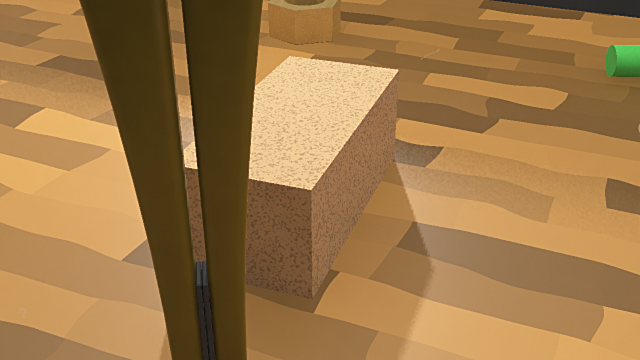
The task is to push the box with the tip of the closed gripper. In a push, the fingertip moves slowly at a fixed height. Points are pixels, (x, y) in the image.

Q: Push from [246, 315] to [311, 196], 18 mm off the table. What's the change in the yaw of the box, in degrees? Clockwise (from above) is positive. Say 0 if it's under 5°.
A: -12
